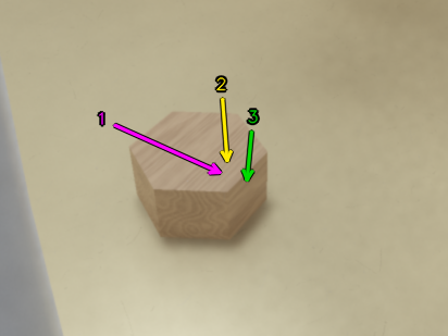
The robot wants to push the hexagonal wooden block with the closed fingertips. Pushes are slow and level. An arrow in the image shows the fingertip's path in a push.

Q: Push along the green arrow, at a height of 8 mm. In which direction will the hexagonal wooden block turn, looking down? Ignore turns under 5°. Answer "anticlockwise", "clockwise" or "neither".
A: clockwise
